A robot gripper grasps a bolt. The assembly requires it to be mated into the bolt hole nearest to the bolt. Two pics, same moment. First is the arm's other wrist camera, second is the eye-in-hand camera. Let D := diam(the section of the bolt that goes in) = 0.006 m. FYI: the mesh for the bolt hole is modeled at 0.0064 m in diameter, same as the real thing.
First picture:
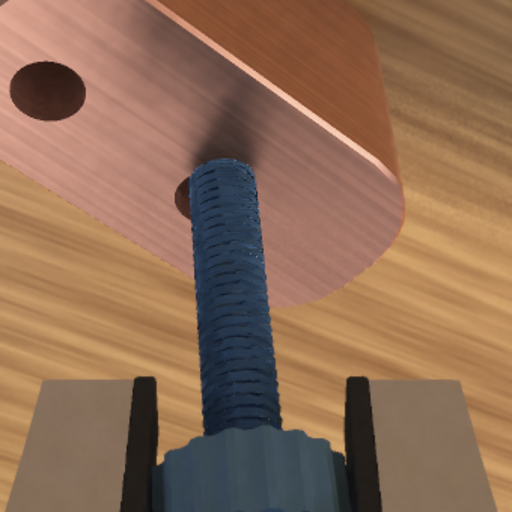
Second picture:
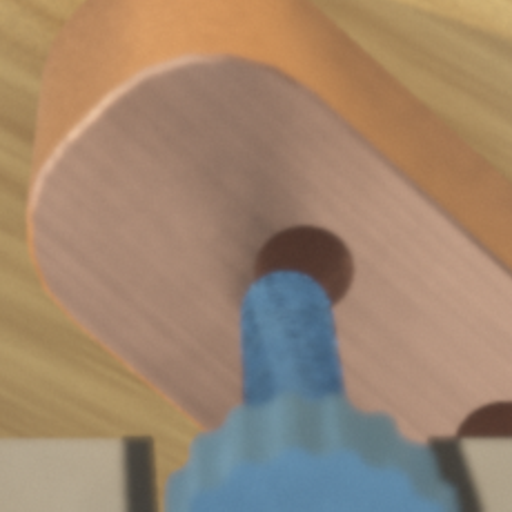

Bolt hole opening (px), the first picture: (210, 198)
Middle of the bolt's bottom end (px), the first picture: (222, 178)
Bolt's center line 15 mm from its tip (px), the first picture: (234, 327)
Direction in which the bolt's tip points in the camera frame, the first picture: [-0.08, -0.63, 0.77]
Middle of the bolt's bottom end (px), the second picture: (286, 314)
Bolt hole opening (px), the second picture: (304, 270)
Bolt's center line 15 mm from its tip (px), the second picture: (296, 419)
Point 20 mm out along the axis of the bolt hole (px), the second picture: (344, 456)
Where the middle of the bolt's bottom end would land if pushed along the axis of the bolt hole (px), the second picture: (285, 309)
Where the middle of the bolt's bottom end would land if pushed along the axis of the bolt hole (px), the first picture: (222, 174)

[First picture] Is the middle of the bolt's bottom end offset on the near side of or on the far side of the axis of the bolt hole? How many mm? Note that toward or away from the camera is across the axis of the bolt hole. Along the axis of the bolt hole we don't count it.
2.8 mm to the near side

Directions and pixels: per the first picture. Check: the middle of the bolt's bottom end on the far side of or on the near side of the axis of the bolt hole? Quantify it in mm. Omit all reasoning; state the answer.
2.8 mm to the near side

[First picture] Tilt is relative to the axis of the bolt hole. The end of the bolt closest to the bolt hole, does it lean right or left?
It leans left.

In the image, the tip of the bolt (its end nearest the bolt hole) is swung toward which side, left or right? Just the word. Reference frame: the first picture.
left

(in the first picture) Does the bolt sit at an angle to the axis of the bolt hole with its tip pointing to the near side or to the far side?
Near side

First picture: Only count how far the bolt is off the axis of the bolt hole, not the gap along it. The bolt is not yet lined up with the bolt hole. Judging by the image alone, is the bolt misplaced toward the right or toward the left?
Toward the right

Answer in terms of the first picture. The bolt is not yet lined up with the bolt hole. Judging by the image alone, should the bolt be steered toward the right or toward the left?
Toward the left
